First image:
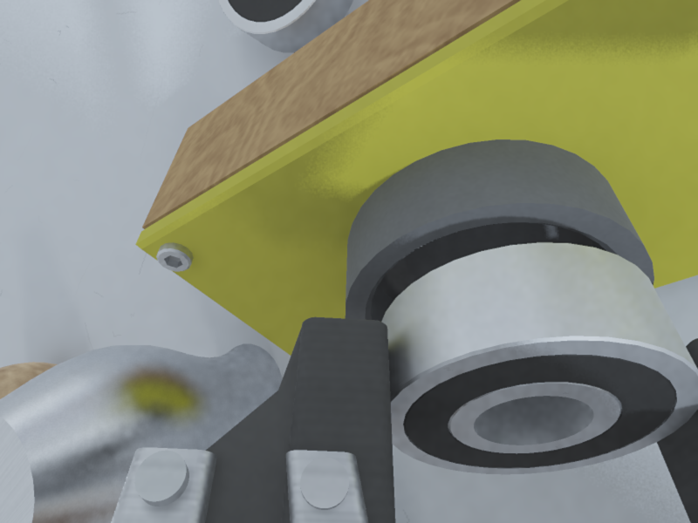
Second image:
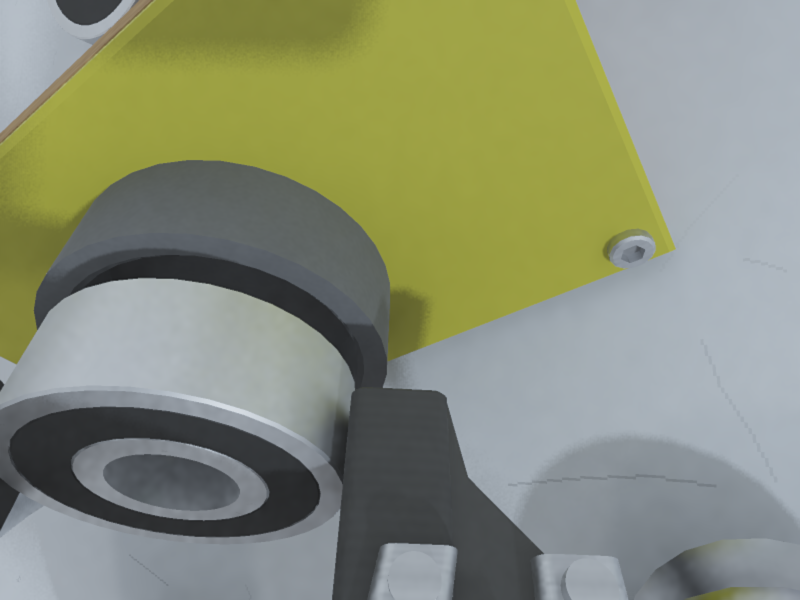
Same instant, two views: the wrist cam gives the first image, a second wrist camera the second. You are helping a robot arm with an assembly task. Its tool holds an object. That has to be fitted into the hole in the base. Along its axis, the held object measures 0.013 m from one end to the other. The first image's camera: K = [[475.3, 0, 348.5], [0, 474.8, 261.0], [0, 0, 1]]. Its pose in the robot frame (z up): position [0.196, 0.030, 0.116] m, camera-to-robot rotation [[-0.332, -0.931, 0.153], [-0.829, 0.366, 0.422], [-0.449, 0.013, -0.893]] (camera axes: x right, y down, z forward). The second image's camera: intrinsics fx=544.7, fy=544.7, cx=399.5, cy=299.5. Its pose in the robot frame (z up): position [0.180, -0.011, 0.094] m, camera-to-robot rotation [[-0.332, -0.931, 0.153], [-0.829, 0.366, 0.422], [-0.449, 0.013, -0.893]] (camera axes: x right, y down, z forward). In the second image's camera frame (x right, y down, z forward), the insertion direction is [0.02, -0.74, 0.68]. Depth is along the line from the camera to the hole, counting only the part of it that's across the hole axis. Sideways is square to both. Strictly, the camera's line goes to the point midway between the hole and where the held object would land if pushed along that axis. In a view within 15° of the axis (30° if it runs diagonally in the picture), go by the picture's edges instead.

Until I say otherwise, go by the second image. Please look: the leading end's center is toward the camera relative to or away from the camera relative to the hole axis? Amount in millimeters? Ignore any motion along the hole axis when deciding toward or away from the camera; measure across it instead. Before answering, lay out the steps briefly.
The second image: leading end at (204, 384), hole at (219, 361)
The first image: leading end at (510, 335), hole at (491, 315)
Let g be the gap along the axis, d the offset away from the second image's camera, and s the offset to the right in the second image
s ≈ -1.0 mm
In the second image it looks 3.3 mm out along the axis: 0.83 g + 0.55 d = 3.3
In the first image it looks 2.0 mm across the axis (right is positive): -0.68 d + 0.73 s = 2.0
Solving: g = 6.6 mm, d = -4.0 mm
Answer: toward, 4.0 mm

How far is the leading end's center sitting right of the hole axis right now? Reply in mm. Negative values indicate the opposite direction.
-1.0

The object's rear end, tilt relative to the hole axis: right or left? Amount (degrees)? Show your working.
Leading end at (204, 384)
10 mm back along its center line: (182, 456)
If it were straight, that would be at (182, 456)
The difference has a component of 0.0 px left
At about 8.95 px/mm, that's 0.0 / 8.95 = 0.0 mm
Its rear end leans asin(0.0 / 10) = 0° that way
Answer: 0°
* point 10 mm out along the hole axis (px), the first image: (503, 369)
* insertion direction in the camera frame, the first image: [0.02, -0.74, 0.68]
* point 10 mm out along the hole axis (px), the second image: (200, 423)
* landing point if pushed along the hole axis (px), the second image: (217, 343)
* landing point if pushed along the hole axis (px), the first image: (501, 299)

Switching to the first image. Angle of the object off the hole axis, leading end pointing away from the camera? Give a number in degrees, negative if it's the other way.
0
